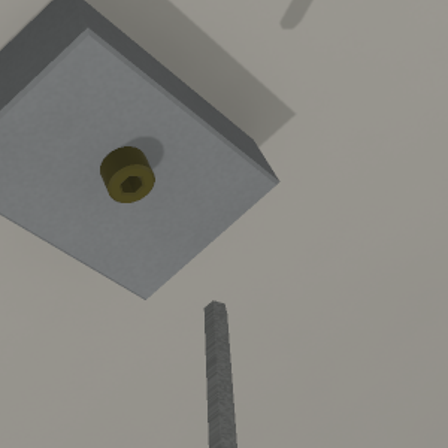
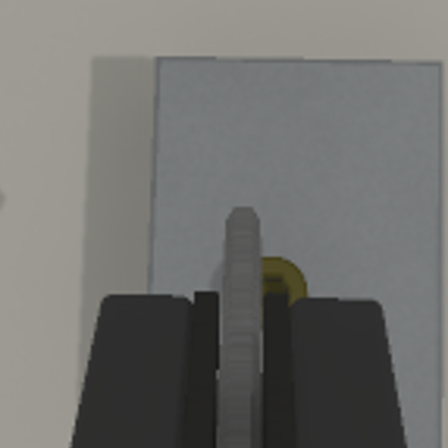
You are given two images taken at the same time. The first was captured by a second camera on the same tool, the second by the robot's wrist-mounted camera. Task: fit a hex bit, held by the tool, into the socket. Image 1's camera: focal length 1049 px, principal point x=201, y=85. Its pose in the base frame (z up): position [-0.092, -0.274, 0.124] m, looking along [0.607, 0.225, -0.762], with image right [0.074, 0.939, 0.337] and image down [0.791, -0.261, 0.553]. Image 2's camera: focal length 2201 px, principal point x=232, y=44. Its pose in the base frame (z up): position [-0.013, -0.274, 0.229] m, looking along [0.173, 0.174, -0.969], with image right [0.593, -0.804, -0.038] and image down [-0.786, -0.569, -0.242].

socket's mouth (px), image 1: x=132, y=185
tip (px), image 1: x=215, y=310
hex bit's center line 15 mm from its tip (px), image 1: x=219, y=379
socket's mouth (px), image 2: x=271, y=291
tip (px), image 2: x=243, y=220
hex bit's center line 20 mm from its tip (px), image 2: x=241, y=294
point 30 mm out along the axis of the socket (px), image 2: x=264, y=243
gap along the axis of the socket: 24.7 mm
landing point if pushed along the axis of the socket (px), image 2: x=251, y=262
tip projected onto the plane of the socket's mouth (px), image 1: x=155, y=185

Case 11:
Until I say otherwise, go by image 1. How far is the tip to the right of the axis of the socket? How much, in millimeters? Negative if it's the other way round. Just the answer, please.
2.9

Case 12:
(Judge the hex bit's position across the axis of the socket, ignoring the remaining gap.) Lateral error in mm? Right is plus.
2.9 mm

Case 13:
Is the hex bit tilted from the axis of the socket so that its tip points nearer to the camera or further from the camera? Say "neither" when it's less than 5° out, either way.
further

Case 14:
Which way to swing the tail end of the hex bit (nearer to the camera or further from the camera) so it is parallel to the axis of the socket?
further

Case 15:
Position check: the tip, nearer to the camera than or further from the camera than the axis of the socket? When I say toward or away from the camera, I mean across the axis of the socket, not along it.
further

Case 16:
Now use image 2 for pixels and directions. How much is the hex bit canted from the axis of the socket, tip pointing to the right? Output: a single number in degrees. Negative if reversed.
-1

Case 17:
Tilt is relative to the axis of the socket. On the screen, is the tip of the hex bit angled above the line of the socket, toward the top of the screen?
Yes

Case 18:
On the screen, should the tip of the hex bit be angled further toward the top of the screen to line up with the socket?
No

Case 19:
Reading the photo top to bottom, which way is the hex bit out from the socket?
Toward the top

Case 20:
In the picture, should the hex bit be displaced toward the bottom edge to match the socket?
Yes
